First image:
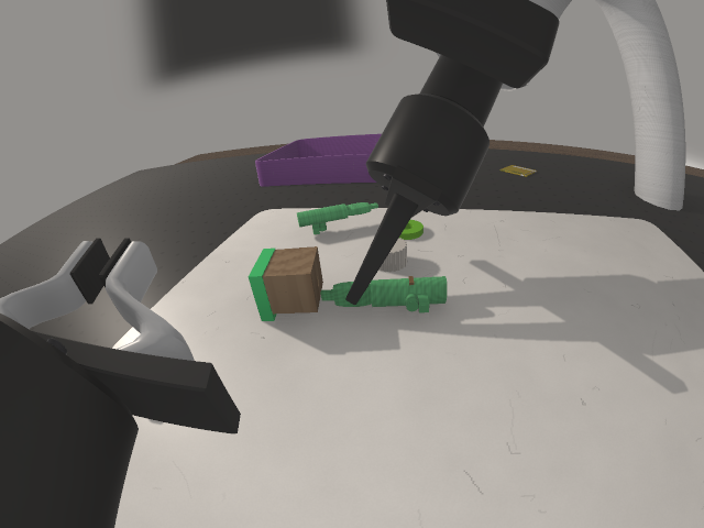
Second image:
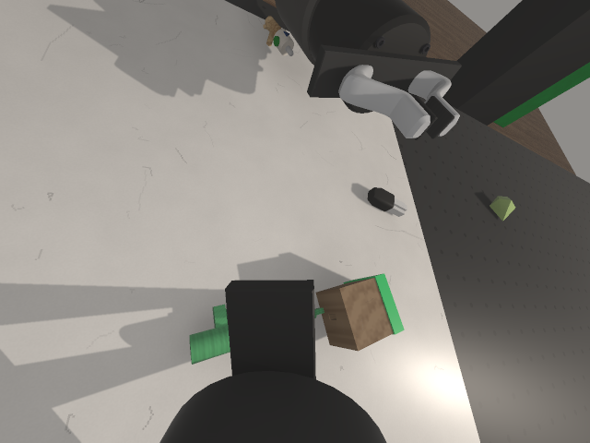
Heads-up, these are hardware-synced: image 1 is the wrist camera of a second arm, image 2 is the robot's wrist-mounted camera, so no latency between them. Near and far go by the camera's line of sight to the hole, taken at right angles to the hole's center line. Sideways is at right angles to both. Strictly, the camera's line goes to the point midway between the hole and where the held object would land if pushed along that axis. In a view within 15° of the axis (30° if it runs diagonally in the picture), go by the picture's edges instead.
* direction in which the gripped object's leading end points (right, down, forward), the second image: [0.88, -0.06, 0.47]
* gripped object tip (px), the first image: [321, 295]
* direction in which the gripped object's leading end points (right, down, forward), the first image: [-0.99, 0.05, 0.13]
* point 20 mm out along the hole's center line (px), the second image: [301, 328]
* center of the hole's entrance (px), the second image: [332, 317]
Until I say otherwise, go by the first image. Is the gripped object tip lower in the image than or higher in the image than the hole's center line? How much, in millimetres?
lower, 8.2 mm
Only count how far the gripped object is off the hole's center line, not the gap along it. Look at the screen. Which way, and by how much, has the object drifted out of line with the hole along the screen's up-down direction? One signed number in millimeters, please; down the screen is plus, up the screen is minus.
+8.2 mm
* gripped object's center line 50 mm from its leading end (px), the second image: [236, 335]
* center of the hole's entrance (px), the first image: [317, 281]
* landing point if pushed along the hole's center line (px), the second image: [323, 309]
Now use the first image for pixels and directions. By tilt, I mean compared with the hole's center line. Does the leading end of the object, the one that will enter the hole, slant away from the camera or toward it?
away
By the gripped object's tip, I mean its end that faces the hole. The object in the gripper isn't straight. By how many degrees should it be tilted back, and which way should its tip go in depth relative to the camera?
2°, tip toward the camera
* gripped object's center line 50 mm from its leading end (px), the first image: [409, 291]
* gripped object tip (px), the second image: [321, 310]
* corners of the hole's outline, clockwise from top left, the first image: [317, 275], [318, 284], [318, 287], [316, 278]
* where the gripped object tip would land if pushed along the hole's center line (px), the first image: [318, 295]
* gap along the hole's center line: 1.7 mm
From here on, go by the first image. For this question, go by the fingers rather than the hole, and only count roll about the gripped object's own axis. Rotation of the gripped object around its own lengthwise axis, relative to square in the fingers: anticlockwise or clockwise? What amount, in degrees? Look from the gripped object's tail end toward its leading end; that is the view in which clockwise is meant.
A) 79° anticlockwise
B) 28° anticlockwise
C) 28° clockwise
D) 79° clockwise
B
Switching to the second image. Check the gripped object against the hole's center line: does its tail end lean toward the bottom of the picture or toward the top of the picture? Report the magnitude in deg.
up, 2°
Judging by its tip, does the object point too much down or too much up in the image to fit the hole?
down
